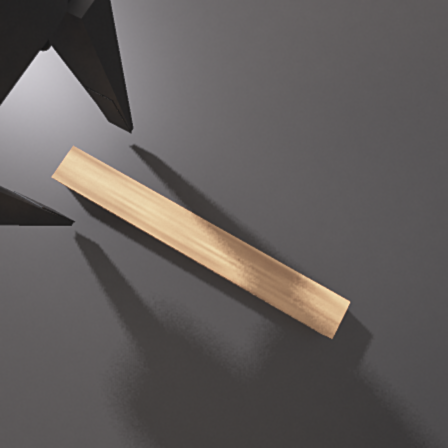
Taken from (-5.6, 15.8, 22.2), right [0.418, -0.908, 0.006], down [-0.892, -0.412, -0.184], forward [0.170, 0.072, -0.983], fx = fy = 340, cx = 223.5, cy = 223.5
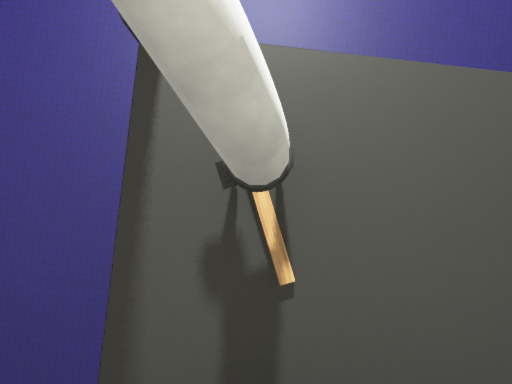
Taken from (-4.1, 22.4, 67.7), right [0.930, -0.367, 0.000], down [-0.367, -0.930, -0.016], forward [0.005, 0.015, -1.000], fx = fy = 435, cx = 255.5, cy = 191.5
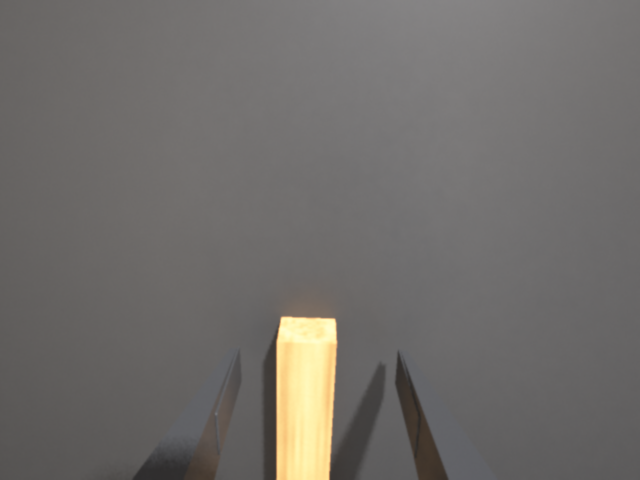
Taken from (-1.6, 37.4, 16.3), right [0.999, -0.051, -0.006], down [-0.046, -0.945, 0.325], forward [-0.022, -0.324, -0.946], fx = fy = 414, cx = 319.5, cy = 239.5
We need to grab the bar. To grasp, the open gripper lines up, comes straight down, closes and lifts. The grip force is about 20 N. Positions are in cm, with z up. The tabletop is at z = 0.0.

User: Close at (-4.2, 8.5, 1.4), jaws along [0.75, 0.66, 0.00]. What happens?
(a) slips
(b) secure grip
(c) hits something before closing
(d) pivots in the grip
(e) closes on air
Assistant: a
